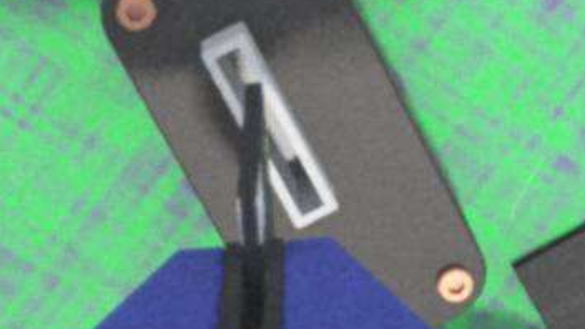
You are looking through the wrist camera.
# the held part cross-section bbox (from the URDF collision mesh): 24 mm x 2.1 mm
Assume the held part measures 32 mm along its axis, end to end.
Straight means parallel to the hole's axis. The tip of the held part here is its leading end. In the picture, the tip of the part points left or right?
right
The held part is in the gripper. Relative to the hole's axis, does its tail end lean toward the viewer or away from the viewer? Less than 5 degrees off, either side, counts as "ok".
ok
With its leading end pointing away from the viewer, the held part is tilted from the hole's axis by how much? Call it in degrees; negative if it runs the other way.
-1
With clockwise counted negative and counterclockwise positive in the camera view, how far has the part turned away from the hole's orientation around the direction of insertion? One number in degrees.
-22°
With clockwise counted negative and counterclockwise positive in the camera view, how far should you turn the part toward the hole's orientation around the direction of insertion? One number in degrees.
+22°
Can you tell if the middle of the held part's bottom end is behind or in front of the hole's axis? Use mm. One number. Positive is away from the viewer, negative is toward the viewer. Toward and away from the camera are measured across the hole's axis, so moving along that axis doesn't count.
-0.7
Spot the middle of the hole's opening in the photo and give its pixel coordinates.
[270, 133]
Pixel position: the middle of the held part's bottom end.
[261, 174]
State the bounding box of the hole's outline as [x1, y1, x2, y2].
[214, 46, 325, 217]
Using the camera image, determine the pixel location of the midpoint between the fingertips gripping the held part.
[258, 281]
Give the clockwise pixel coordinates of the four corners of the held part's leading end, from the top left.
[245, 82], [262, 81], [278, 263], [261, 264]
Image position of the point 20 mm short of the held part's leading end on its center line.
[259, 251]
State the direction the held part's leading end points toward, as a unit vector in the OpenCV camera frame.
[-0.05, -0.21, 0.98]
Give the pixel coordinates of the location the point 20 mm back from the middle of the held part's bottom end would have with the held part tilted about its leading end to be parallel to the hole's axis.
[269, 248]
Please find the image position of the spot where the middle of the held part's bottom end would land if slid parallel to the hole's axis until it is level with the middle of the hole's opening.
[257, 130]
